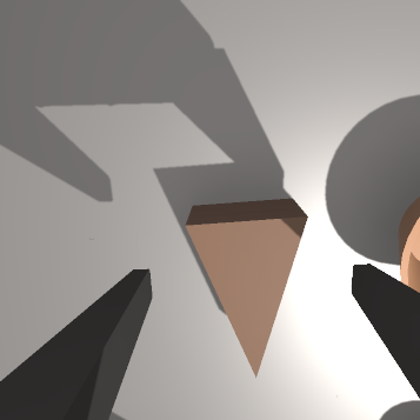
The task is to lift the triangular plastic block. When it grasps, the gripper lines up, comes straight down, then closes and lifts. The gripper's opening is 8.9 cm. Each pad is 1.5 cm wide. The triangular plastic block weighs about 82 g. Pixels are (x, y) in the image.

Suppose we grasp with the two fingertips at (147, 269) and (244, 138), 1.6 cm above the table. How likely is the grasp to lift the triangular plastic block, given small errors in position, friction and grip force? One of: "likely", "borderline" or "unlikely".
borderline
